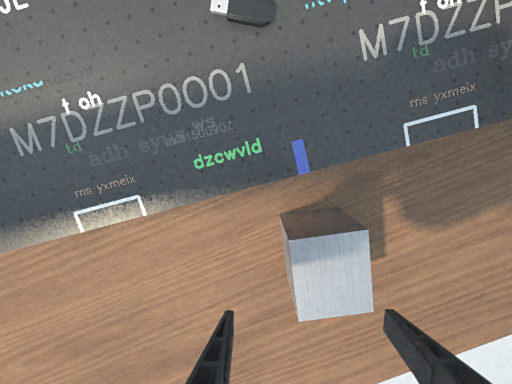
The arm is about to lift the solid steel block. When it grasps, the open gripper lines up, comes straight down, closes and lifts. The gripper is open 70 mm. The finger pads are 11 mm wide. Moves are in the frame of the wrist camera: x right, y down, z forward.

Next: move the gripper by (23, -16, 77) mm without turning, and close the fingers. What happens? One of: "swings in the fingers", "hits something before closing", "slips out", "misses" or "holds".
holds

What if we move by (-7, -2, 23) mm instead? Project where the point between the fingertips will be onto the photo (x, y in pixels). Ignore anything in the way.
(287, 297)

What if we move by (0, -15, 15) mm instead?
(303, 278)
